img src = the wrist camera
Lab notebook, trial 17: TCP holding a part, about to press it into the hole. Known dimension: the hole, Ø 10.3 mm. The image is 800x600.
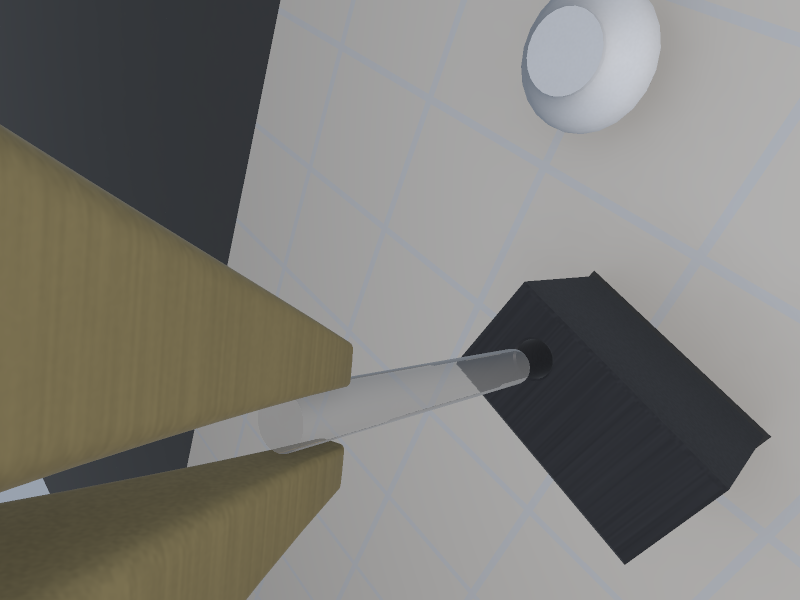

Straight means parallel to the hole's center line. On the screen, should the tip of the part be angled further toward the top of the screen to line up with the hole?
Yes
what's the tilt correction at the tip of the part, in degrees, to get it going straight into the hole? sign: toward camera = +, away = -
+6°
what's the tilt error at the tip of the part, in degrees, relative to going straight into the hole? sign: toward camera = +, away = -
-6°
